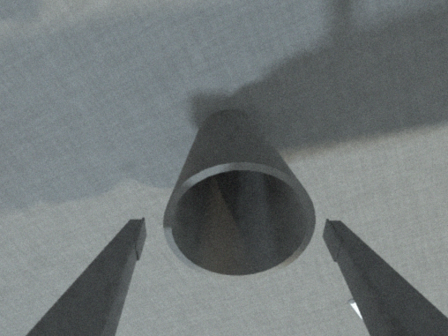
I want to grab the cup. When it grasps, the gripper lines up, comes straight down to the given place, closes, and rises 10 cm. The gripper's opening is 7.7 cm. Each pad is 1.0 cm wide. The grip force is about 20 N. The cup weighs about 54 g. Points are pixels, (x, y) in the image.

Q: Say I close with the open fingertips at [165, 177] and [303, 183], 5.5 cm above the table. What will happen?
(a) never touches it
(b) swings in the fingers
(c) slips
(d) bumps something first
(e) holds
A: e
